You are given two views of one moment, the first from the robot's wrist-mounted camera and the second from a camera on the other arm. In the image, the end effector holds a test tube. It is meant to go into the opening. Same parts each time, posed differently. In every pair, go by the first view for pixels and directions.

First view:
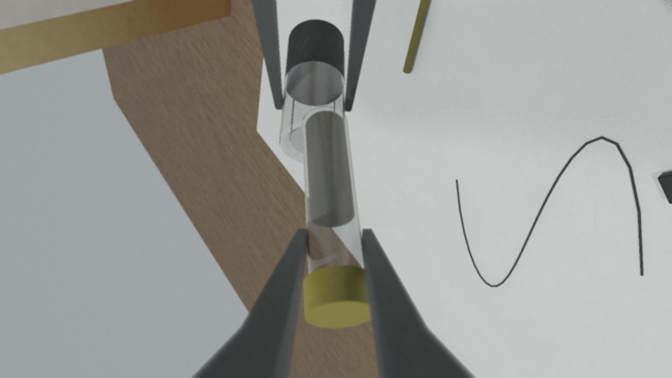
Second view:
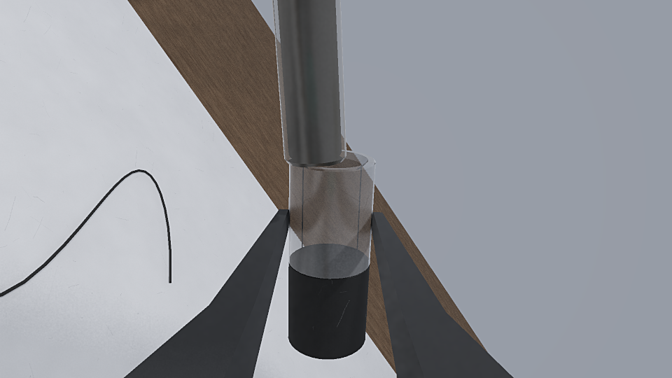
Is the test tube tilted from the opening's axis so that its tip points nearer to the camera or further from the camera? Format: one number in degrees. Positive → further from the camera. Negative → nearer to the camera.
0
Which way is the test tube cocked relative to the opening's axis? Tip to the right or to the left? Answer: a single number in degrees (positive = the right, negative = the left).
-4

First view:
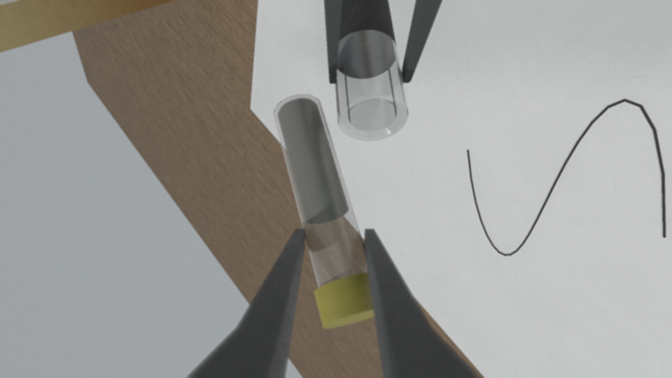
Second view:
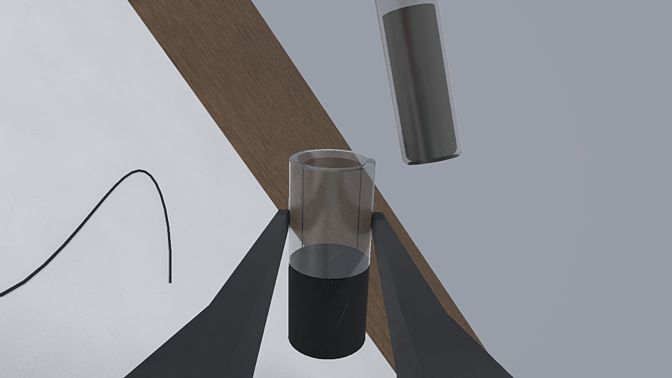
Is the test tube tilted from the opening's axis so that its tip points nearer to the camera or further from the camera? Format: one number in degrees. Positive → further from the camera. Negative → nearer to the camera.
-11
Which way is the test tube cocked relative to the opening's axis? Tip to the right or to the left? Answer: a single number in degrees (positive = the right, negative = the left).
-12
